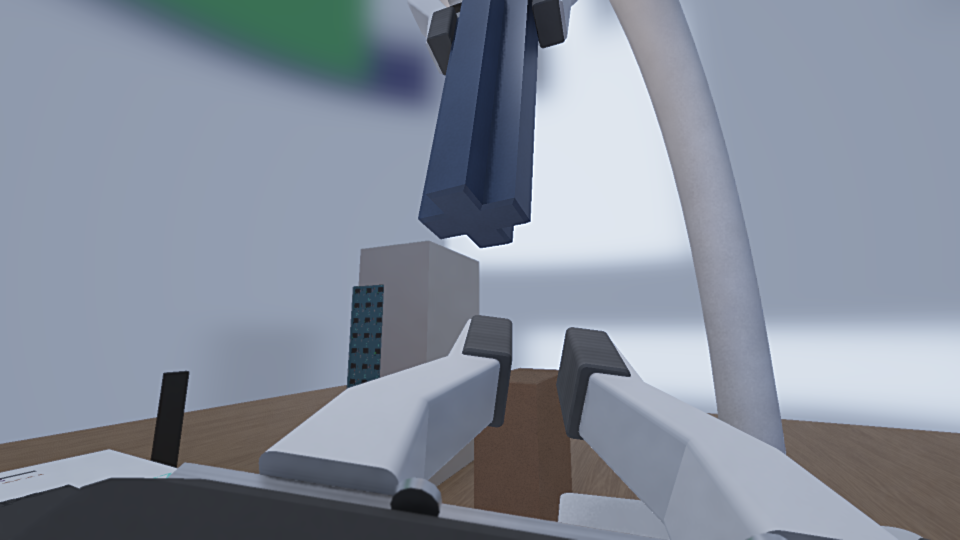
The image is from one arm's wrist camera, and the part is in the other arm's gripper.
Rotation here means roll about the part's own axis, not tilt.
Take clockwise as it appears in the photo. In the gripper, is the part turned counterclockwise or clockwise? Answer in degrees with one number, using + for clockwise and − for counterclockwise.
-8

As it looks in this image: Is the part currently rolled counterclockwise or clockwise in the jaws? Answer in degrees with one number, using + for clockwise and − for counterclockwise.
-8

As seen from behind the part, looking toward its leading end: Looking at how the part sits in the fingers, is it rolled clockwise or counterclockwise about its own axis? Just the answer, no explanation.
clockwise

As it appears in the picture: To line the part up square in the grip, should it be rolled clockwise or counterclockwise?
clockwise
